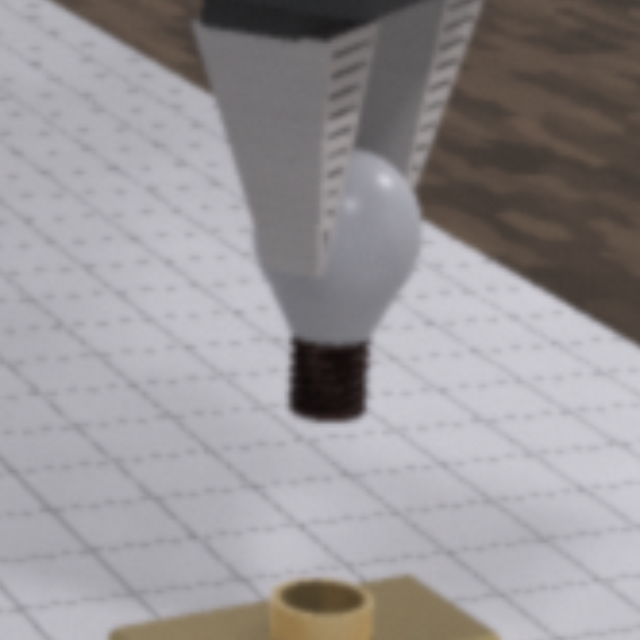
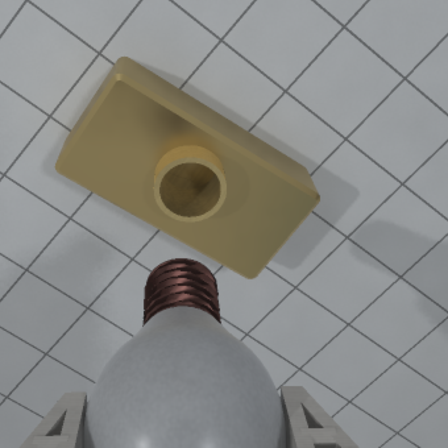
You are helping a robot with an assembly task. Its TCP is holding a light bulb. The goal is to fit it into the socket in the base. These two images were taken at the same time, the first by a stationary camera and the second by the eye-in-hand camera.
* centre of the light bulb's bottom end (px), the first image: (326, 410)
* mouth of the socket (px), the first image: (322, 597)
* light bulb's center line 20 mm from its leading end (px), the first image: (332, 316)
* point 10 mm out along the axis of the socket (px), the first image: (325, 552)
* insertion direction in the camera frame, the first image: [-0.07, 0.94, 0.34]
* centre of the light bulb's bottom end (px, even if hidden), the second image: (181, 286)
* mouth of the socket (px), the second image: (190, 190)
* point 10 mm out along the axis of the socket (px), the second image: (191, 208)
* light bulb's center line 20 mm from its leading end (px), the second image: (182, 351)
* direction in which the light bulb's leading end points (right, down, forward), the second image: [-0.01, -0.34, 0.94]
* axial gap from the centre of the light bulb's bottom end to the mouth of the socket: 39.5 mm
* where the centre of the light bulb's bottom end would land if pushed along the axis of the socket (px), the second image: (178, 200)
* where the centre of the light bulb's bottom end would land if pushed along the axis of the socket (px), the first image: (315, 589)

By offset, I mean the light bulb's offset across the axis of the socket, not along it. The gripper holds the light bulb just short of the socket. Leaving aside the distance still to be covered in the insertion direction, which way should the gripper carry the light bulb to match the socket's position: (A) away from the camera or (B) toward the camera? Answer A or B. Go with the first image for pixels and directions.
B

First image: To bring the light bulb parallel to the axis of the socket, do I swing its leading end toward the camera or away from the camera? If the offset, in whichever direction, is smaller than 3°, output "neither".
neither
